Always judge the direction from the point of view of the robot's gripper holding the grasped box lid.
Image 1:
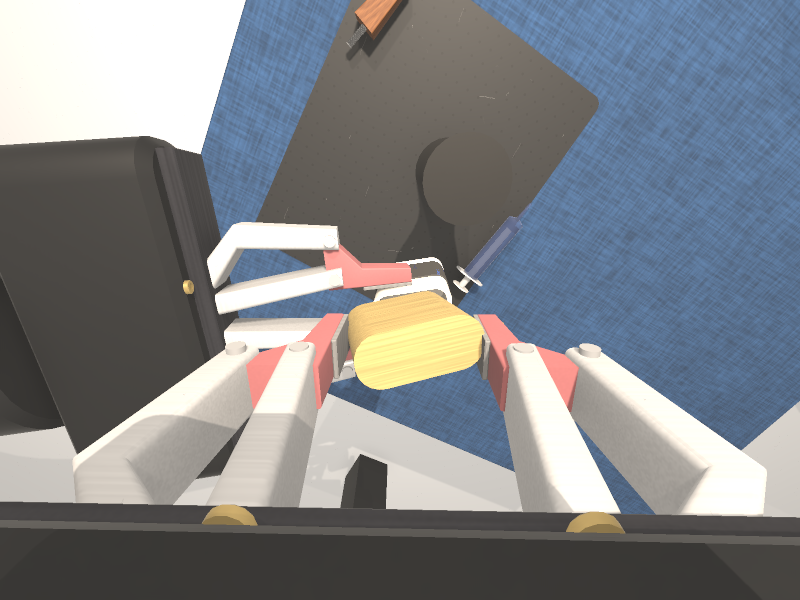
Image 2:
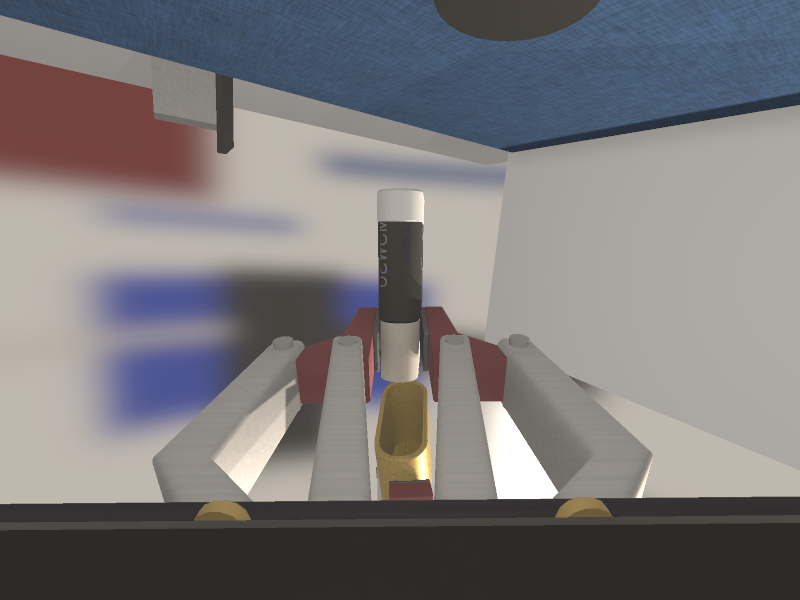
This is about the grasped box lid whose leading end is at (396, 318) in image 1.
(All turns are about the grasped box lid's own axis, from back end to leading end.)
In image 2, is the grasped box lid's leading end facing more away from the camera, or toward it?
Toward

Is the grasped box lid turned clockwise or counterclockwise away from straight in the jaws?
Counterclockwise

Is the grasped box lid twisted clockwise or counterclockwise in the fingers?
Counterclockwise
